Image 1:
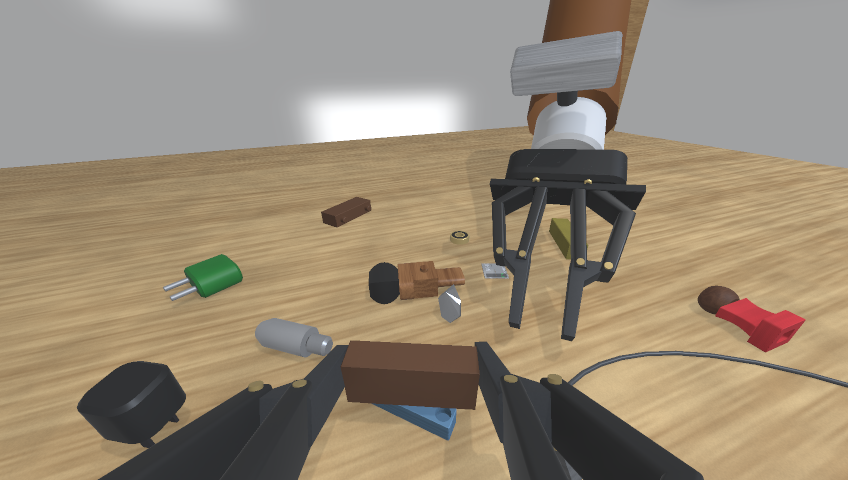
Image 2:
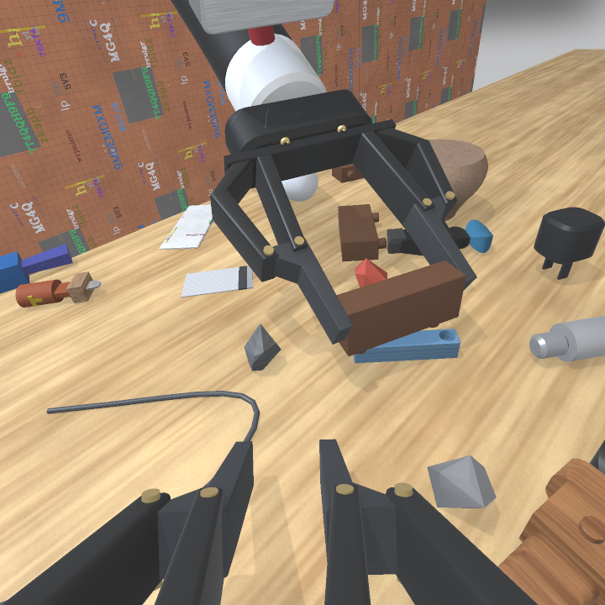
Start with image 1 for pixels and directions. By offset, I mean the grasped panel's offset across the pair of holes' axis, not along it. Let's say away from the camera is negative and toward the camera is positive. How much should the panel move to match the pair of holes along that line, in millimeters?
-2.8 mm
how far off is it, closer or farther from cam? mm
closer, 2.8 mm
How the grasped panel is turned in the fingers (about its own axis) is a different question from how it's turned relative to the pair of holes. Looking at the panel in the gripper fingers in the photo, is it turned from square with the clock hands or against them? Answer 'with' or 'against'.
with
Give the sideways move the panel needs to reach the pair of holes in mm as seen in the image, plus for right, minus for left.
-3.5 mm
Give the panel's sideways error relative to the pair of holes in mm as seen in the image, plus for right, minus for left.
+3.5 mm
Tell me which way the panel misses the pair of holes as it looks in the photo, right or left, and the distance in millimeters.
Right, 3.5 millimeters
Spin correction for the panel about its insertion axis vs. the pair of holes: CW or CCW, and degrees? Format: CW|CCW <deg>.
CW 22
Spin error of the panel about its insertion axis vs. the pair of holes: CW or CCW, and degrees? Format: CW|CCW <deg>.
CCW 22
